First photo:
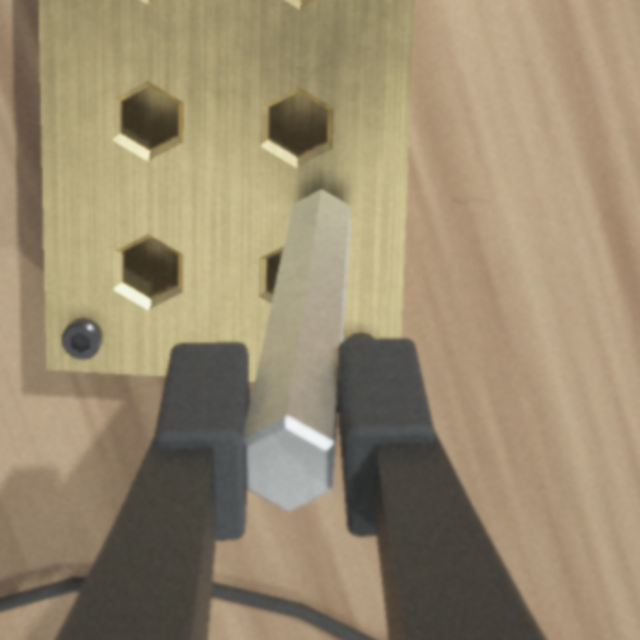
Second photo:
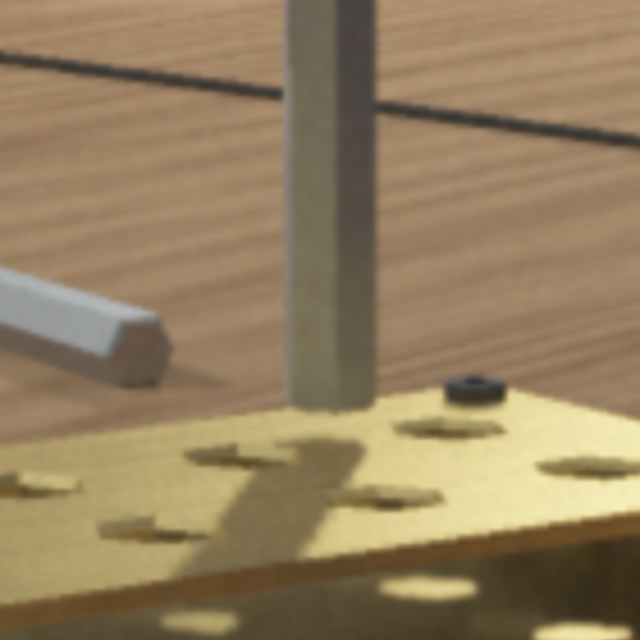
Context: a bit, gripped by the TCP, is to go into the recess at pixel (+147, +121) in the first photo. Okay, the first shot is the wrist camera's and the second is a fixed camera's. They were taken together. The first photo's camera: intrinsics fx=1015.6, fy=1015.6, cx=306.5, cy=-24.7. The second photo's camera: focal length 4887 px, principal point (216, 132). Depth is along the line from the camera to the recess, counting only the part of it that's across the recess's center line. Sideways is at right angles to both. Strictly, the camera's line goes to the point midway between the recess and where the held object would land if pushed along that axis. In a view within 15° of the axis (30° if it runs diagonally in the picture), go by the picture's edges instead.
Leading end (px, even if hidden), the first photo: (321, 219)
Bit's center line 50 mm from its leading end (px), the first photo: (290, 441)
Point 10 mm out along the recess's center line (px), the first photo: (130, 144)
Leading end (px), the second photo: (330, 406)
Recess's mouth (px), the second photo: (384, 498)
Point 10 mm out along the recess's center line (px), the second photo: (385, 378)
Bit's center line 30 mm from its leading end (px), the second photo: (329, 67)
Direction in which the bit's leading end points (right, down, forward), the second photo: [0.01, 0.99, 0.14]
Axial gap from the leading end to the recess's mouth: 2.5 mm
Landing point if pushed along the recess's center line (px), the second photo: (330, 434)
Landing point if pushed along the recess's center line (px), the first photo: (322, 211)

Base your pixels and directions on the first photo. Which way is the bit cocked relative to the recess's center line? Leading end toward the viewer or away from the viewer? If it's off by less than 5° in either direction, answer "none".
none

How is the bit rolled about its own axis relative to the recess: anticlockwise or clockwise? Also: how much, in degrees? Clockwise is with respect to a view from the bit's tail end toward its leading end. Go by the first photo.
Anticlockwise, 1.9°

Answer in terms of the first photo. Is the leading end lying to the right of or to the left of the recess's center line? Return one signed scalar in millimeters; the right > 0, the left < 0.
26.9

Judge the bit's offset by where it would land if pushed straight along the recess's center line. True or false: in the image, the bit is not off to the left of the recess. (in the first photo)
True

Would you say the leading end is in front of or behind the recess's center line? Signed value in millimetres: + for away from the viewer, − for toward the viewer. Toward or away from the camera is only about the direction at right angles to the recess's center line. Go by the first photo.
3.3
